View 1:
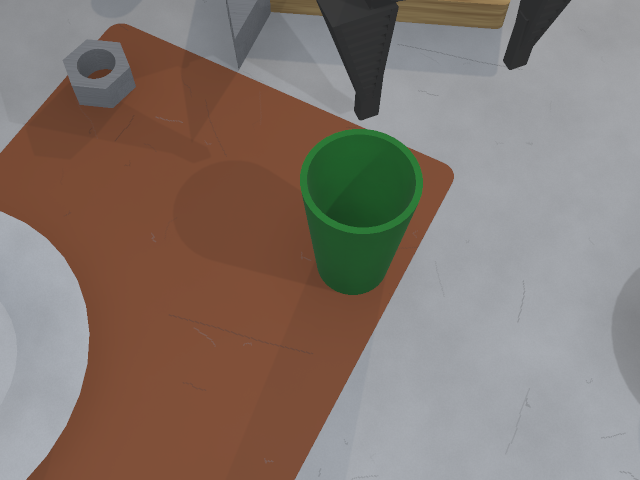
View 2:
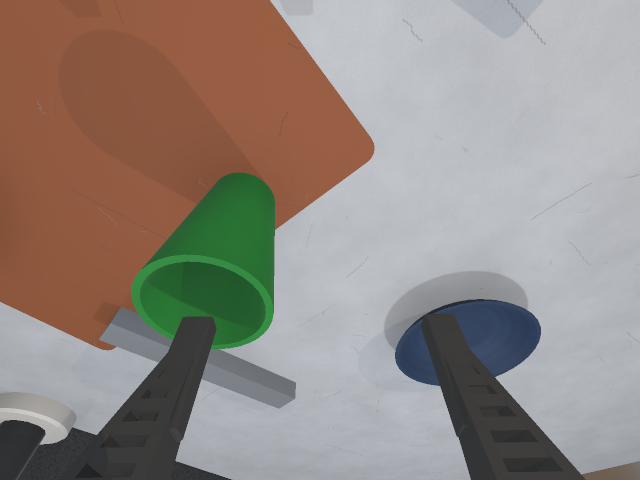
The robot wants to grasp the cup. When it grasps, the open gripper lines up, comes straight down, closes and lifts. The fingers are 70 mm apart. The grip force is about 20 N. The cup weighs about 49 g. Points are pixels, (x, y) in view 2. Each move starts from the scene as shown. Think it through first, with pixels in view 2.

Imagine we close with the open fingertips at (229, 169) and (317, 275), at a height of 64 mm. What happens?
Way in: clear.
Between the pads: nothing. They close 6 mm to the side of it.
Answer: The fingers miss it, and close on air.

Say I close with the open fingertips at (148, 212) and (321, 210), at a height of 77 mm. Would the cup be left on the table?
Way in: clear.
Between the pads: nothing. They close 7 mm to the side of it.
Answer: Yes.
